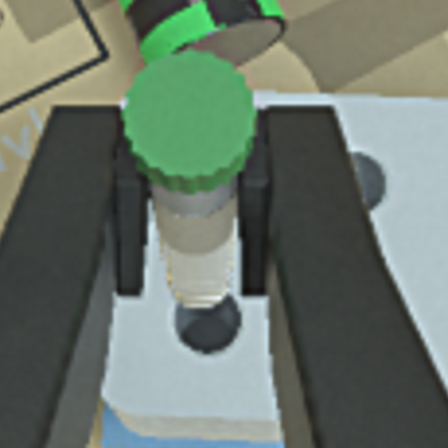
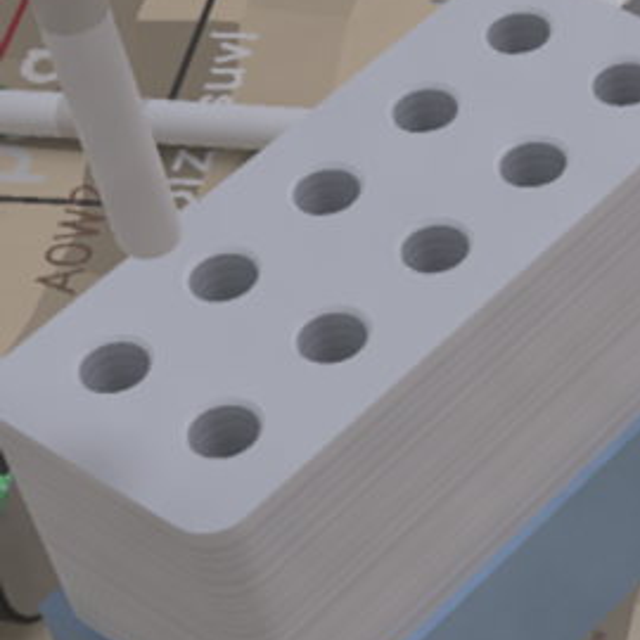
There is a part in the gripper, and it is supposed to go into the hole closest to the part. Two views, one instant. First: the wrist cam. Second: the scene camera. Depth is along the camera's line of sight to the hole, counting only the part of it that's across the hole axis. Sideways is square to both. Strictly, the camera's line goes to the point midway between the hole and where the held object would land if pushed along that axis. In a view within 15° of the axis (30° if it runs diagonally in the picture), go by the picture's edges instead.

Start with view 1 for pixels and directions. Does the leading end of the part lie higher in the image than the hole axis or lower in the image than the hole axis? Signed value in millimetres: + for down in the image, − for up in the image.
0
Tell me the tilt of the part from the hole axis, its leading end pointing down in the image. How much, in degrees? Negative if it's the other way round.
0.0
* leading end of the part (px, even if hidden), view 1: x=199, y=276
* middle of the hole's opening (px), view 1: x=207, y=318
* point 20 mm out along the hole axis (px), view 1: x=206, y=298
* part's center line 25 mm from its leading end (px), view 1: x=196, y=238
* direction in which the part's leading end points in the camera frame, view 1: [0.00, 0.36, 0.93]
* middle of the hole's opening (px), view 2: x=222, y=428
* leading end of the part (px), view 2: x=151, y=238
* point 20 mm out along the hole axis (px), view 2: x=189, y=332
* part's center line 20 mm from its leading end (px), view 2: x=112, y=125
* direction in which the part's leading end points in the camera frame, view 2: [0.04, 0.60, 0.80]
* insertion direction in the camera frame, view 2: [0.04, 0.60, 0.80]
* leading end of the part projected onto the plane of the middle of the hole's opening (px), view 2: x=218, y=431
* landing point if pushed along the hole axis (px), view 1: x=202, y=318
